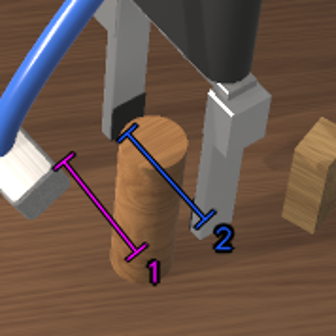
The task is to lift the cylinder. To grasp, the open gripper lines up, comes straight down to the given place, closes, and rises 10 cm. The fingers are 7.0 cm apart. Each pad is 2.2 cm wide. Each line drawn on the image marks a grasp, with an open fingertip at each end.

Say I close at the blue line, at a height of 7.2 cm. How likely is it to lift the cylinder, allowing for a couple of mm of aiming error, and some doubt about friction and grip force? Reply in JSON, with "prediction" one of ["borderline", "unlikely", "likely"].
{"prediction": "likely"}
